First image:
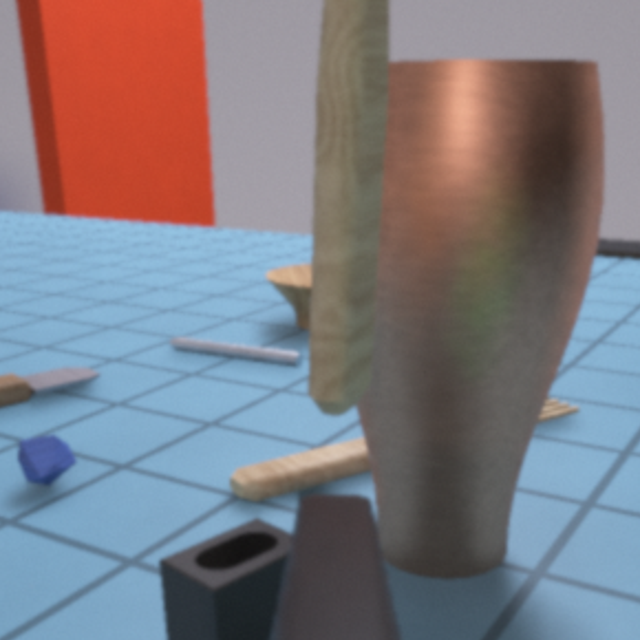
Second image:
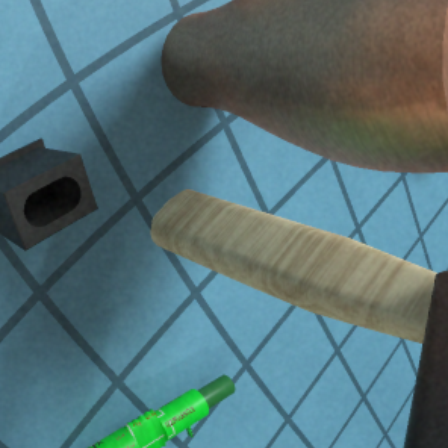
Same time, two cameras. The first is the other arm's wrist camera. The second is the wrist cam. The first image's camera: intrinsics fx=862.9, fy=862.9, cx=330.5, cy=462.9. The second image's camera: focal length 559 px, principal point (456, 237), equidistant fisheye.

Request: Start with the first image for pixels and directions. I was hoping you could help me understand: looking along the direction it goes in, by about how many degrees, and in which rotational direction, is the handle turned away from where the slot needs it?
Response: 19° counterclockwise

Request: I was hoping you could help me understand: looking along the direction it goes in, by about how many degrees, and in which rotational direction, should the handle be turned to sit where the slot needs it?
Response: 19° clockwise

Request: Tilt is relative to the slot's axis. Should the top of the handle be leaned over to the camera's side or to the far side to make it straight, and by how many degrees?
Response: To the far side, 3 degrees.

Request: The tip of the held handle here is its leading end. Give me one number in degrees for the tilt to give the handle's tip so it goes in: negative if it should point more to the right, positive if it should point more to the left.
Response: -2°

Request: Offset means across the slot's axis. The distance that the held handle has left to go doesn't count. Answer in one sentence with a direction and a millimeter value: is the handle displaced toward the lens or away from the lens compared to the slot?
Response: It is displaced 6.5 mm away from the lens.

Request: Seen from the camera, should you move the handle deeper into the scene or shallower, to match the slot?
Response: Shallower

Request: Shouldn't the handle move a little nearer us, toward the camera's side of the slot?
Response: Yes

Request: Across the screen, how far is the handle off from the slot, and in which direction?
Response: 20.4 mm to the right

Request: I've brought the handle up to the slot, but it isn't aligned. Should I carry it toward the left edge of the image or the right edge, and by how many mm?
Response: The left edge, 20.4 mm
